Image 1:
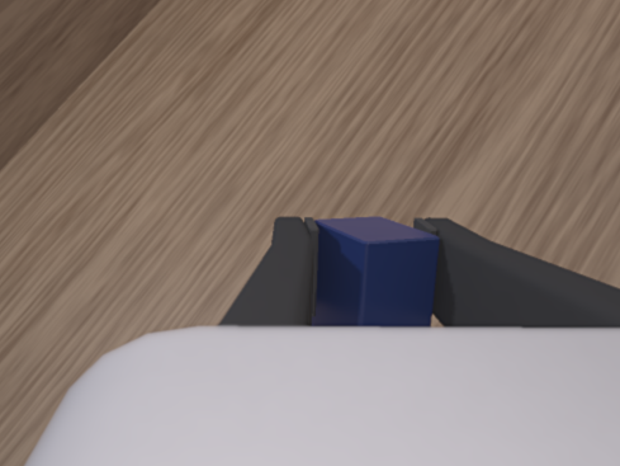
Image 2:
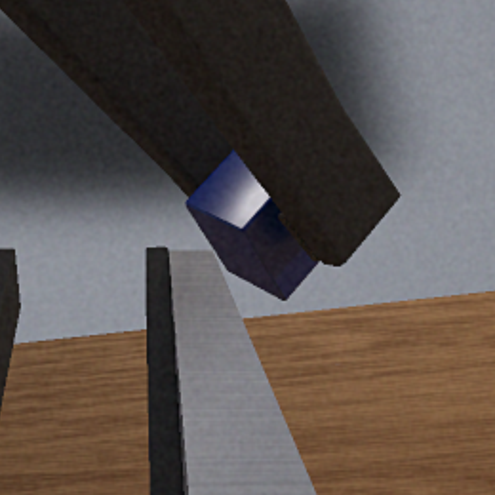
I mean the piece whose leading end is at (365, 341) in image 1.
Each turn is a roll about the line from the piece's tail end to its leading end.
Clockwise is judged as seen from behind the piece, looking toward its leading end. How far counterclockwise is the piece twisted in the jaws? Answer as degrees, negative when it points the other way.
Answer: 20
